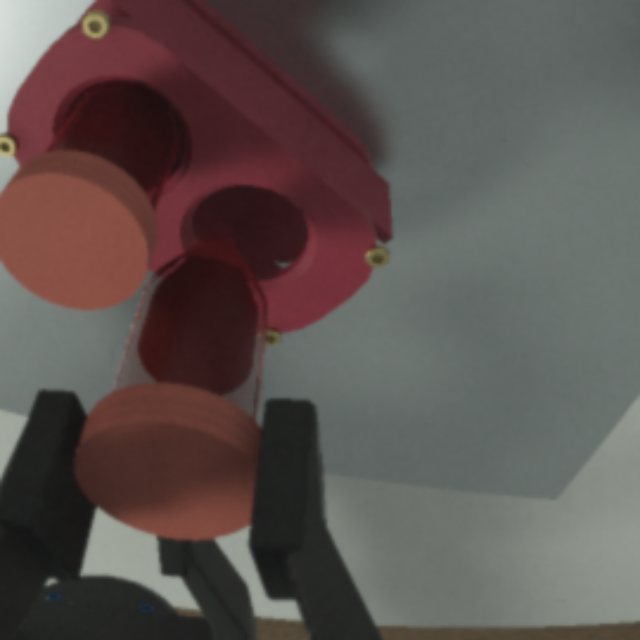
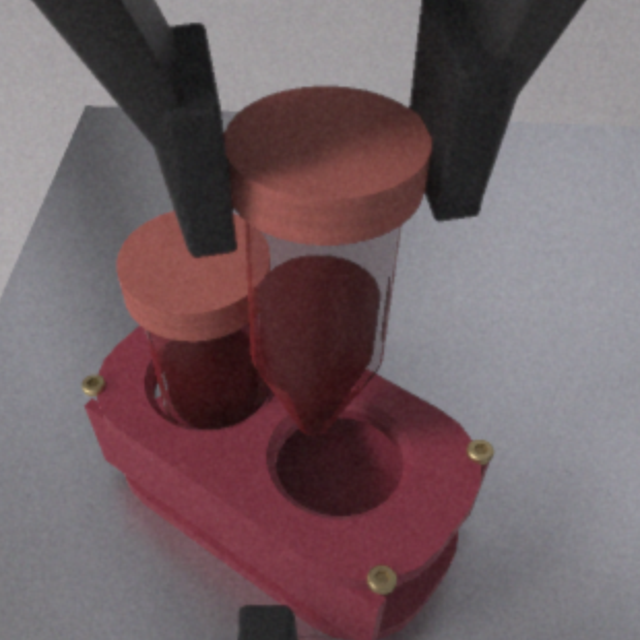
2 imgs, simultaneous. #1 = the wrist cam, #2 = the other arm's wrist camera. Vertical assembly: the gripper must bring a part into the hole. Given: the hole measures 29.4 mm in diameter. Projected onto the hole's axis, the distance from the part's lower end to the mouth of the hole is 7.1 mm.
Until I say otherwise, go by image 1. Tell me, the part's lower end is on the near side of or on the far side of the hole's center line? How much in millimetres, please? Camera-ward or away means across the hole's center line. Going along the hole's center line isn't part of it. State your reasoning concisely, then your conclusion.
Image 1: tip at [219, 244], hole at [247, 240]
Image 2: tip at [313, 424], hole at [339, 455]
Let g be the gap along the axis, d the offset away from image 1's camera, and s the offset to the right in image 1
s ≈ -6.3 mm
In image 1 it looks 2.0 mm out along the axis: 0.62 g + 0.79 d + 0.02 s = 2.0
In image 2 it looks 6.4 mm out along the axis: 0.56 g - 0.83 d - 0.04 s = 6.4
Solving: g = 6.9 mm, d = -2.7 mm
So: 2.7 mm to the near side
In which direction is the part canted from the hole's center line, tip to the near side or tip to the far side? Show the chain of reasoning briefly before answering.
If it were straight, the part would be seen about 39° from end-on
It's seen about 35° from end-on
Its tail end leans 39 - 35 = 4° to the near side, so its tip points to the far side
So: Far side
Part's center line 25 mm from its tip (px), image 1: [204, 313]
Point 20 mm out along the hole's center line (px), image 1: [237, 295]
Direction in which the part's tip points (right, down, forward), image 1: [-0.05, -0.58, 0.81]
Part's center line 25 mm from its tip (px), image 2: [317, 343]
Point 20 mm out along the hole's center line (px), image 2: [343, 401]
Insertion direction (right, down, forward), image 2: [0.04, 0.56, 0.83]
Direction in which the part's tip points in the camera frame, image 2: [0.02, 0.61, 0.79]
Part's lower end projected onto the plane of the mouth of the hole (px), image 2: [313, 442]
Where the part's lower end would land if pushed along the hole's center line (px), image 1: [224, 225]
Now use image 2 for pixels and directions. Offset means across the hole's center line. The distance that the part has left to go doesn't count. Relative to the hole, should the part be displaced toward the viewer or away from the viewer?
Toward the viewer
